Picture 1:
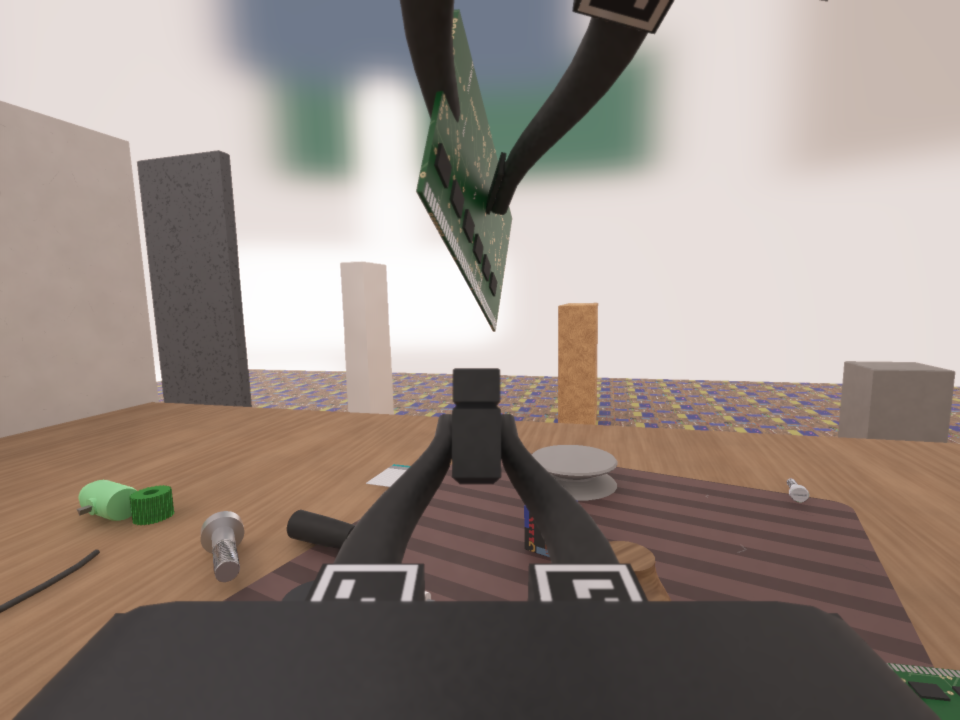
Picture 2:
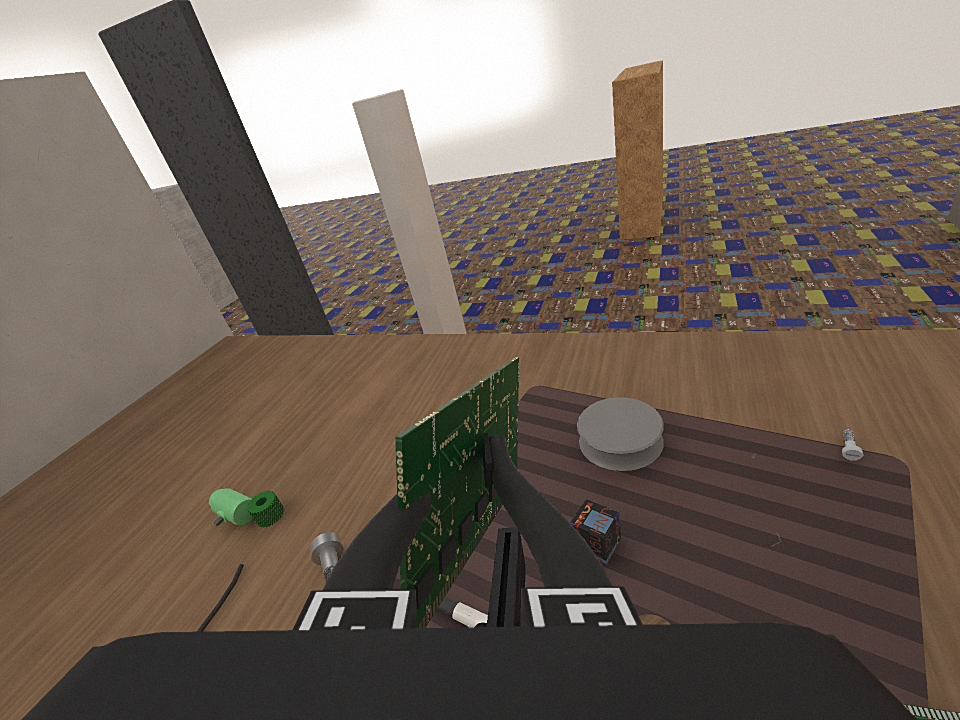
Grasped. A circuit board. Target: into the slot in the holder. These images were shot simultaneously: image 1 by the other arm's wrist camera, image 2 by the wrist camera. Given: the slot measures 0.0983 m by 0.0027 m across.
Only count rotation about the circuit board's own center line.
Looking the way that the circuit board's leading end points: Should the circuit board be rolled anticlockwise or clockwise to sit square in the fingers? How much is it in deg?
Anticlockwise, 21°
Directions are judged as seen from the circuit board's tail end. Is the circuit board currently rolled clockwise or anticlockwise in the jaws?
Clockwise
